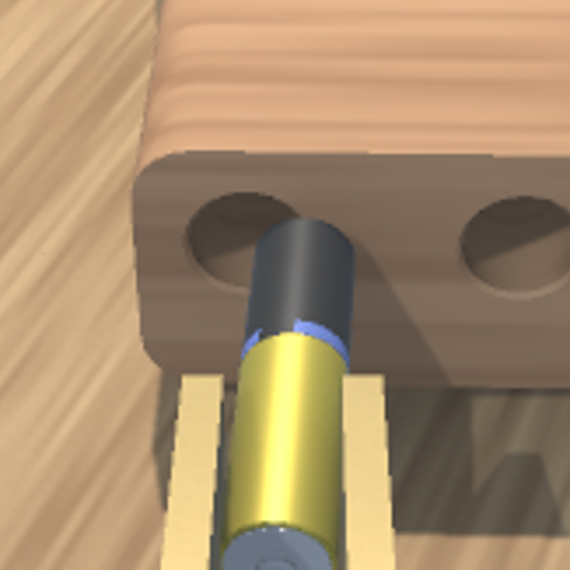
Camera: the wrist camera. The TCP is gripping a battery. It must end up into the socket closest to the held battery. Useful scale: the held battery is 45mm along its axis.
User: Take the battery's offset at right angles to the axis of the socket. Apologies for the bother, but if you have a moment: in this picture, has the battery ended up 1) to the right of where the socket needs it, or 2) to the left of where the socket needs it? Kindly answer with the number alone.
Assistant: 1
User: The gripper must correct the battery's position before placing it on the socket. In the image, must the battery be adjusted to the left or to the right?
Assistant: To the left
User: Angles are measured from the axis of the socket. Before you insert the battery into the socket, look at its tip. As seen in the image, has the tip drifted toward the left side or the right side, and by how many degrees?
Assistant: The right side, 2 degrees
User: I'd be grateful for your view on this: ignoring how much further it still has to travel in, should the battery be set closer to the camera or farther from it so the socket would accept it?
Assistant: farther
